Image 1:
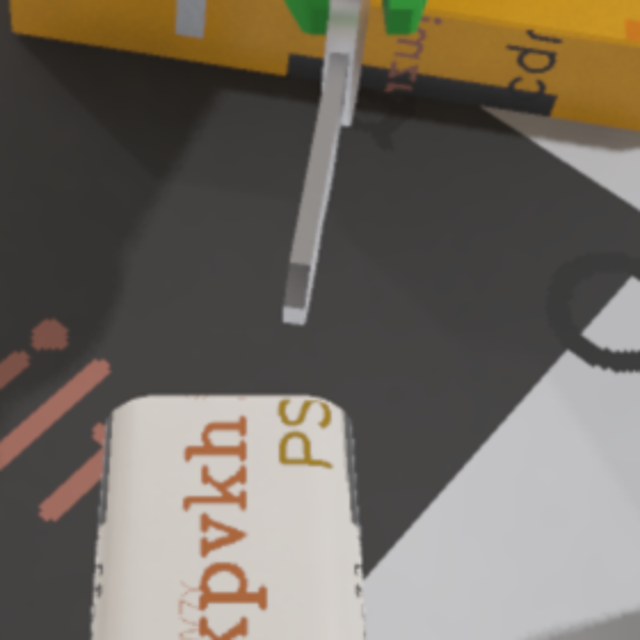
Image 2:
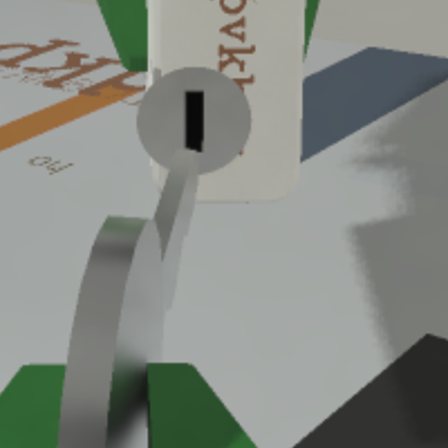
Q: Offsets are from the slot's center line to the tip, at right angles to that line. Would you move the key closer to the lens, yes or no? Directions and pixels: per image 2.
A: No

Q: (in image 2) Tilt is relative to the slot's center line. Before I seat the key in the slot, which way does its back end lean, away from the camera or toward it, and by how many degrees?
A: Toward the camera, by 3 degrees.

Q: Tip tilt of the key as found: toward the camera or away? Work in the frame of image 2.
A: As found, the tip is tilted 3° away from the camera.

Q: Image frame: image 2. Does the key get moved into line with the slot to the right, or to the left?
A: right

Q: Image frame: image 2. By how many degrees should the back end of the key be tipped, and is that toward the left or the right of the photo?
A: 10°, toward the right.

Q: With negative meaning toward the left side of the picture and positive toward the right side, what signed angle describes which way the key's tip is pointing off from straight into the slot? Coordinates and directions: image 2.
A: +10°
